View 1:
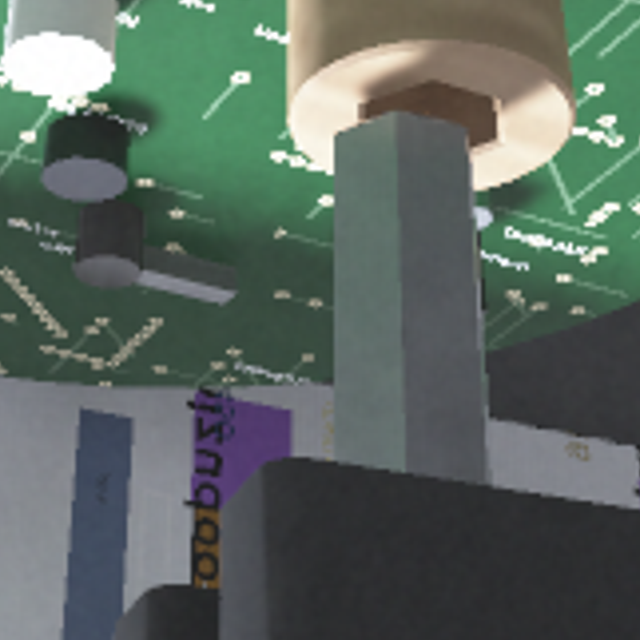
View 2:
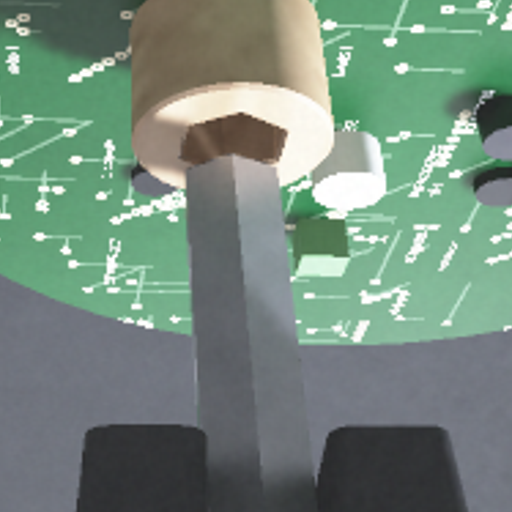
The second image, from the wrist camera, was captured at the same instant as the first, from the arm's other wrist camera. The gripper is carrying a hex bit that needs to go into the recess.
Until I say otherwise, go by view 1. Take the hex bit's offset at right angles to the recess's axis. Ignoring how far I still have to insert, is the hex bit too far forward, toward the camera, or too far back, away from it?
It's too far forward.

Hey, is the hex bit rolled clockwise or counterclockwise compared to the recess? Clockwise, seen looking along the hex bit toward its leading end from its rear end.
Counterclockwise

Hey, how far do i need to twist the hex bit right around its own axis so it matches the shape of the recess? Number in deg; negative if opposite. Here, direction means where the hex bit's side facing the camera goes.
5.9

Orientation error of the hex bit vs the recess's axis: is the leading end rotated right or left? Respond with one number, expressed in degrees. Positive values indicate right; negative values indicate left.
1.2

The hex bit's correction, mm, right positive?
1.8 mm

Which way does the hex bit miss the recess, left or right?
left

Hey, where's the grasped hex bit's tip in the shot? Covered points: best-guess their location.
[403, 142]

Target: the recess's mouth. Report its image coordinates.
[432, 125]

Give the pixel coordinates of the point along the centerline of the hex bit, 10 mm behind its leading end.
[408, 301]

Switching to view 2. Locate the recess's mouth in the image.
[233, 144]

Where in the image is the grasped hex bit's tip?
[229, 176]

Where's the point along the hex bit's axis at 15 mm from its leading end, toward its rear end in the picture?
[244, 347]

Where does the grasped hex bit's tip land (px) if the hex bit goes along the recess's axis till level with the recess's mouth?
[228, 158]

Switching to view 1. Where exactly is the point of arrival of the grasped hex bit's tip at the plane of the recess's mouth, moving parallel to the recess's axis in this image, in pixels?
[402, 116]
